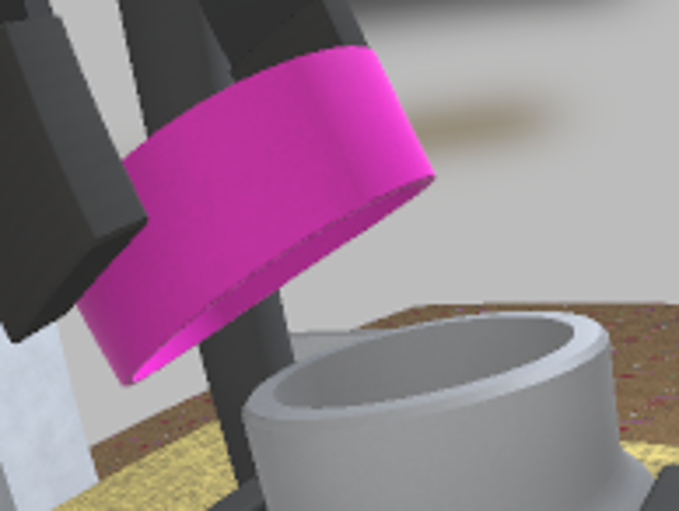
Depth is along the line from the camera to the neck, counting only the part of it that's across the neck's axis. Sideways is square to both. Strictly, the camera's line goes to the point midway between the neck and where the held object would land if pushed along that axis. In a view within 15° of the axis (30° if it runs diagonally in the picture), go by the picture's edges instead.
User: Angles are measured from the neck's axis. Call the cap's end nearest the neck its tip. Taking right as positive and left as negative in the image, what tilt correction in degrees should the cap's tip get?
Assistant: -20.1°

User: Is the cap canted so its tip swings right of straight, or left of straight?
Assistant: Right

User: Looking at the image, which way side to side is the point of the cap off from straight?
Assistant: Right

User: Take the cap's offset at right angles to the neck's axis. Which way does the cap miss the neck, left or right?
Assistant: left

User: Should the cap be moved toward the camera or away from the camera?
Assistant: toward the camera
